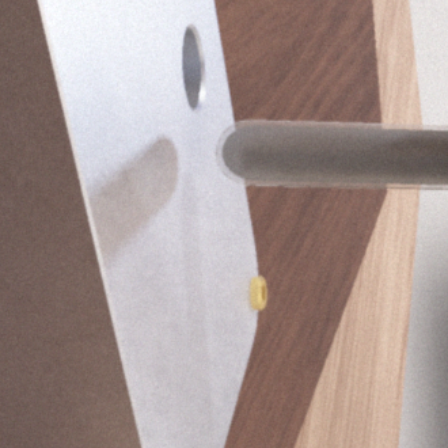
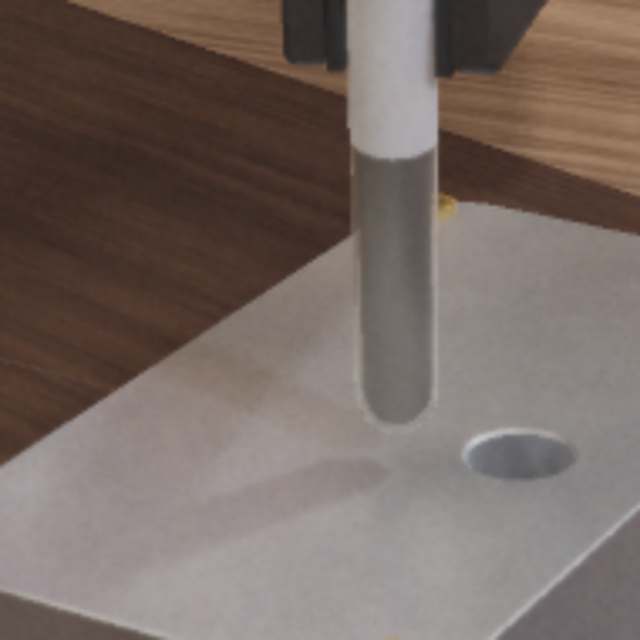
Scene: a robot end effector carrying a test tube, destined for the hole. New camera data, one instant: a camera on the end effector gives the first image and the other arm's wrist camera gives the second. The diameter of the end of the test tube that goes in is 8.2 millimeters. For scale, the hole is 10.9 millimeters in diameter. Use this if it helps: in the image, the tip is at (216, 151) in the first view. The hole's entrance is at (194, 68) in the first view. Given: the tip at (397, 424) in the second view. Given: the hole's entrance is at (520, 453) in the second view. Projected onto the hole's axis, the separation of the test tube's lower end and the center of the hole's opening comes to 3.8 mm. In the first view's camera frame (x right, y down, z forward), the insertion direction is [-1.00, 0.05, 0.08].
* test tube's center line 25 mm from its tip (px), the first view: (416, 157)
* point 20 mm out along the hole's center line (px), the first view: (347, 60)
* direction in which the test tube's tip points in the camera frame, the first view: [-1.00, -0.03, -0.07]
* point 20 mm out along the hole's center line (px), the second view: (519, 269)
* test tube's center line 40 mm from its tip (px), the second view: (393, 67)
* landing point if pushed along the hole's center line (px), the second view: (398, 458)
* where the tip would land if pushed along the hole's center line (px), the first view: (186, 153)

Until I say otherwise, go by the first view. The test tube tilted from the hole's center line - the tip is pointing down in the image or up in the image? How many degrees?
up, 5°

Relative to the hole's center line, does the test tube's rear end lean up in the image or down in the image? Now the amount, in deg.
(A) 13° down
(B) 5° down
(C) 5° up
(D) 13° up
B

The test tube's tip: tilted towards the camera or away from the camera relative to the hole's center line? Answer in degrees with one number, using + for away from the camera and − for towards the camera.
-8

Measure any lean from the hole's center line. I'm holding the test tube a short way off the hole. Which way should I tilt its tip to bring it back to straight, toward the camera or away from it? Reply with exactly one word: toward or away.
away

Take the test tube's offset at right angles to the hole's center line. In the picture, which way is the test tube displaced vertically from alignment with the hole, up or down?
Down

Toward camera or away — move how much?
6.1 mm away from the camera.

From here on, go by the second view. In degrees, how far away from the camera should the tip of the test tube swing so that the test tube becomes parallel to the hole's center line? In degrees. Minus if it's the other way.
-9

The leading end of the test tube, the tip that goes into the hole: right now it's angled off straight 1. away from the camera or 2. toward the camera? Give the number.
1
